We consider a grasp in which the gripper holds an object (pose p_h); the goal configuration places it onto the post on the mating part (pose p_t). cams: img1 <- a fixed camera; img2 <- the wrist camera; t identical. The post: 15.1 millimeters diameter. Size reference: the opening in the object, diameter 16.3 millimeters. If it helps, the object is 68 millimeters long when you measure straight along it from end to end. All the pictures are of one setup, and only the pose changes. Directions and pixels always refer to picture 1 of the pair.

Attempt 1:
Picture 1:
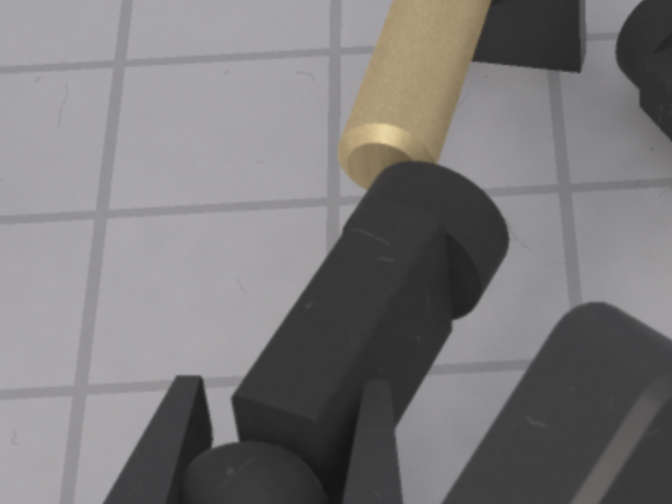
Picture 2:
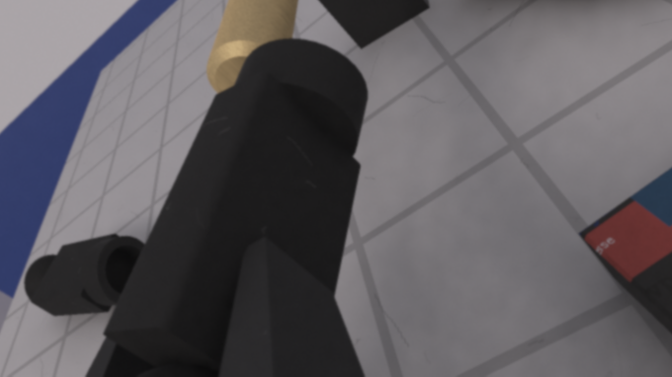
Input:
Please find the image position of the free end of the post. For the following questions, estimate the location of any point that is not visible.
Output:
[382, 169]
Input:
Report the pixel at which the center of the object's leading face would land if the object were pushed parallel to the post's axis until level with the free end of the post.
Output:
[443, 206]
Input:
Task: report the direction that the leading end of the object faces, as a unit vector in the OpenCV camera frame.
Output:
[0.39, -0.65, 0.65]

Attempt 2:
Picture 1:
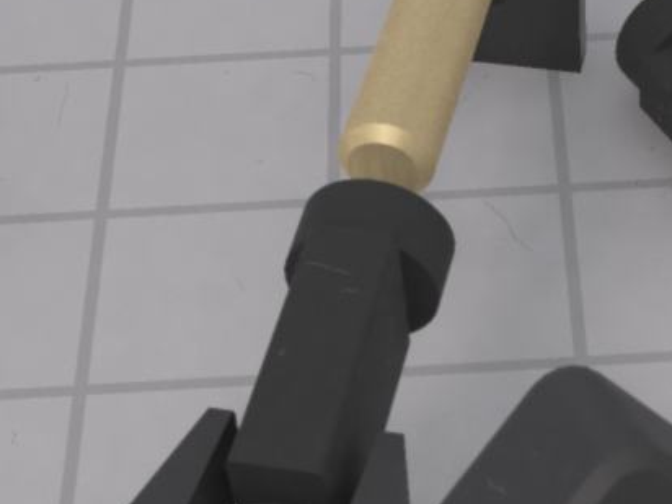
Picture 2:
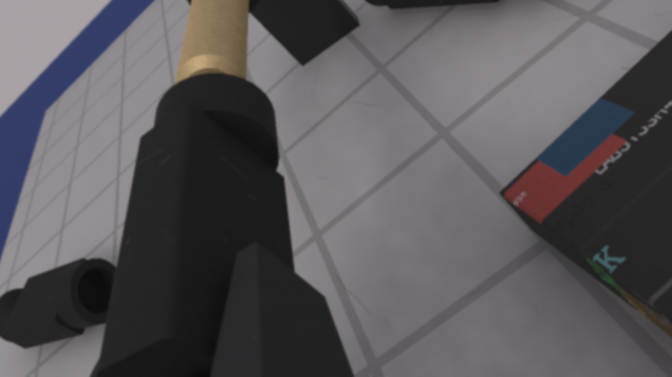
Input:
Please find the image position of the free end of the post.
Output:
[382, 169]
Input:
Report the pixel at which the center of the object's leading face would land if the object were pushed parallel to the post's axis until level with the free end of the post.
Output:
[399, 172]
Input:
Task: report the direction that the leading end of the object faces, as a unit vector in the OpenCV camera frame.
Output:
[0.20, -0.74, 0.65]

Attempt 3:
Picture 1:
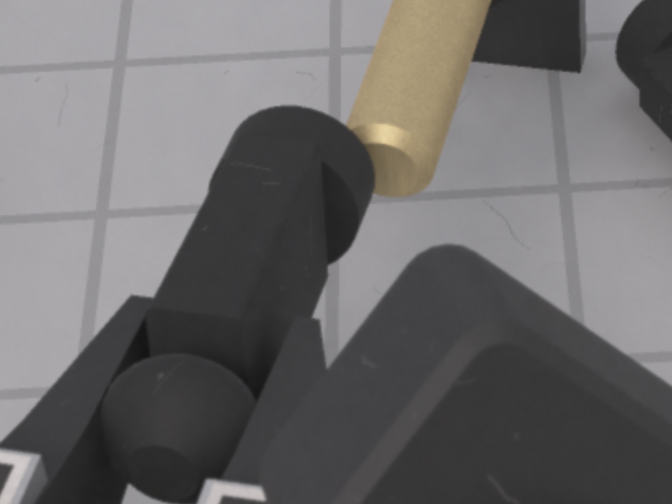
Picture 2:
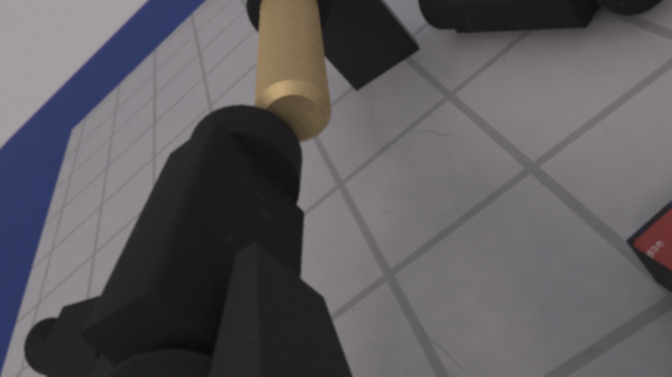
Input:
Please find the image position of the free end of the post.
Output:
[382, 169]
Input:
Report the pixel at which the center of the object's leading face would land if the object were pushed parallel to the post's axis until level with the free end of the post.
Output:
[304, 159]
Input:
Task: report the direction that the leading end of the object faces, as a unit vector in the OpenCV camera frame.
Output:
[0.18, -0.58, 0.80]
